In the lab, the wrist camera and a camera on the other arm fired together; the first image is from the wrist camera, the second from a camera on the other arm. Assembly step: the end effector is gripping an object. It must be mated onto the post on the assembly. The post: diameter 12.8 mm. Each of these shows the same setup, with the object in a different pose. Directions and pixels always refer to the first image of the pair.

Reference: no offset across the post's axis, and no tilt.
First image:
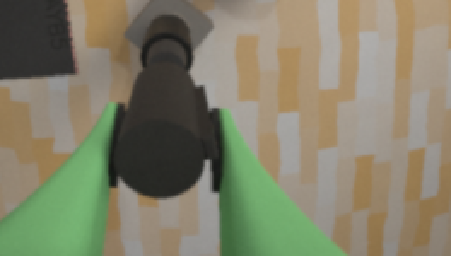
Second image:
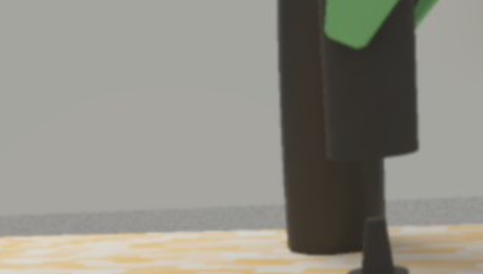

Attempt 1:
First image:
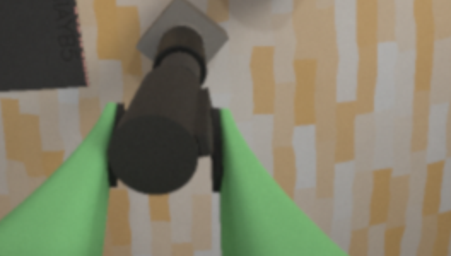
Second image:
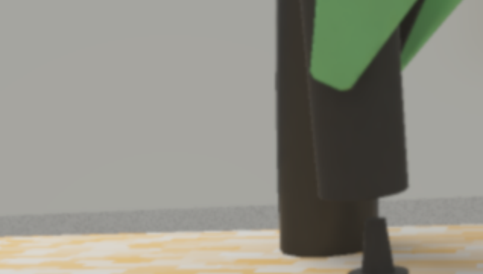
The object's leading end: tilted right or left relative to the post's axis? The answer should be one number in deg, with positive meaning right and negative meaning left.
+2

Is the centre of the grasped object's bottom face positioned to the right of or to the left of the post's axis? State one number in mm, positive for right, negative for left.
-1.8

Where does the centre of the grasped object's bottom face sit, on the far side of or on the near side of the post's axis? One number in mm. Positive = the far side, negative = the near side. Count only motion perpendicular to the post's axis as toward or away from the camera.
-1.4
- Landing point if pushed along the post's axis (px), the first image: (171, 88)
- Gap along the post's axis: 5.2 mm

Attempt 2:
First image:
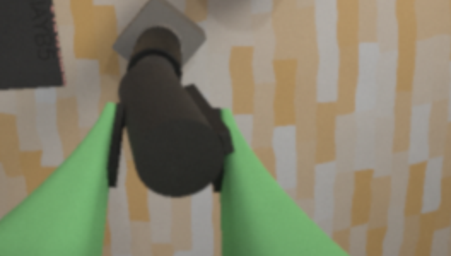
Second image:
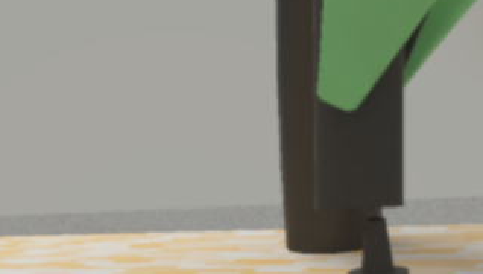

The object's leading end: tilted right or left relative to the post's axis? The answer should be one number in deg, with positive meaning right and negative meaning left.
-10

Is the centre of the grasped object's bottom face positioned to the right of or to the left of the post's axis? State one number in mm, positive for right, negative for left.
-0.5

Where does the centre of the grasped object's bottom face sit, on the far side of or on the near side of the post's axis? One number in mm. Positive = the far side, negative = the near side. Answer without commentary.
-3.0
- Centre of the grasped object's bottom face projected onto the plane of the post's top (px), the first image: (150, 89)
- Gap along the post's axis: 2.0 mm

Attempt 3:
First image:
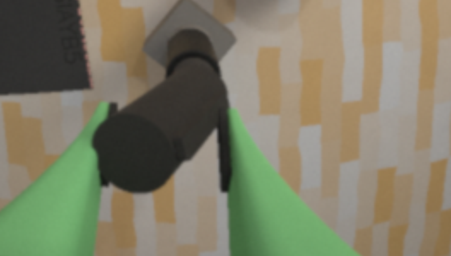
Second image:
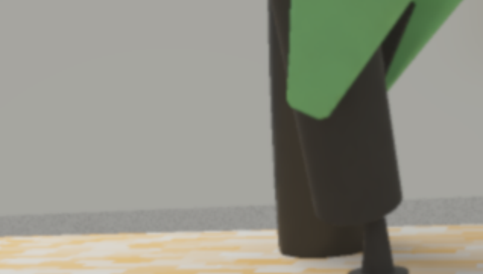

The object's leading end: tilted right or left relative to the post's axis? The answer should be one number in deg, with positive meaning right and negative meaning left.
+18

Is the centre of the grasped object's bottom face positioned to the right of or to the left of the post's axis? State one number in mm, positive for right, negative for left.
+0.5

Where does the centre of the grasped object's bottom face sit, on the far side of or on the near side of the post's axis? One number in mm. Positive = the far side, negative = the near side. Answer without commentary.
-3.1
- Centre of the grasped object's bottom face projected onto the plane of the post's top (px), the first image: (197, 92)
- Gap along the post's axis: 2.6 mm
